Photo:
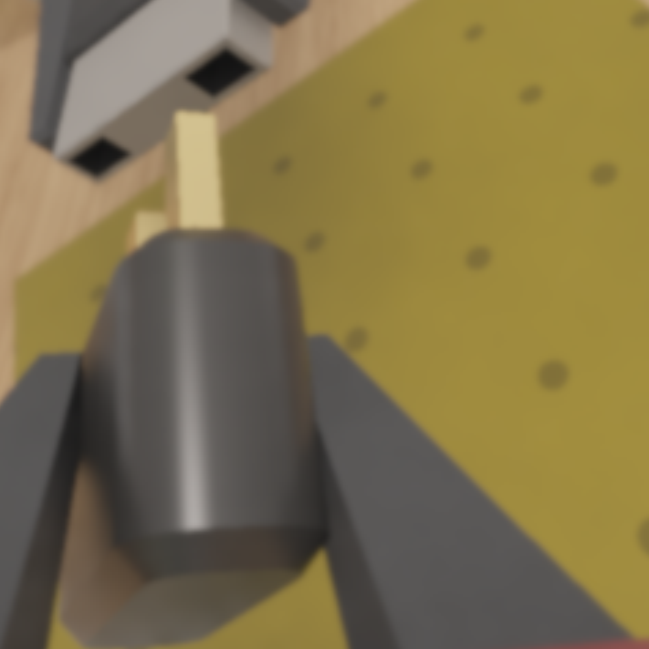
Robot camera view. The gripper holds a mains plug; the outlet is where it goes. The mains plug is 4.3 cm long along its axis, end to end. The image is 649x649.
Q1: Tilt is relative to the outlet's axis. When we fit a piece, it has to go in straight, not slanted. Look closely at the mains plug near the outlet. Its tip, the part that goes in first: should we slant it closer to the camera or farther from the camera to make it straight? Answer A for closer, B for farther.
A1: B
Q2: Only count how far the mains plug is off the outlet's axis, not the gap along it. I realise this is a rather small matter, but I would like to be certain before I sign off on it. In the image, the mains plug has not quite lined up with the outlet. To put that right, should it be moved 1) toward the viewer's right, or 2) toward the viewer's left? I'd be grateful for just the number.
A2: 2
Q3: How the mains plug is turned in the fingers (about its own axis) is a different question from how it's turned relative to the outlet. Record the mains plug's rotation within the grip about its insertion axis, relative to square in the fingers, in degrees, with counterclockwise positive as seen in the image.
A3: -14°
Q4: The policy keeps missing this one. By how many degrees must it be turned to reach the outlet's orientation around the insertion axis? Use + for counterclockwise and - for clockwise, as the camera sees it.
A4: -29°
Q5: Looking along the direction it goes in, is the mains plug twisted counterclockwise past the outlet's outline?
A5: Yes.
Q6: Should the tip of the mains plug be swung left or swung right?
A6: It should be swung right.
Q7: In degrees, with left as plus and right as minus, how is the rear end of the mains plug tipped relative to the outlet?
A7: -7°
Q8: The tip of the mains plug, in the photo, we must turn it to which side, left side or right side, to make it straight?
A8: right
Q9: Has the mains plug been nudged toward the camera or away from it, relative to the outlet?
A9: Away from it
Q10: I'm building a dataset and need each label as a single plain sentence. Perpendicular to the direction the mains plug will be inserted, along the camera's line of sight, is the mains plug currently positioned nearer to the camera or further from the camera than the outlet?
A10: It is positioned further from the camera.
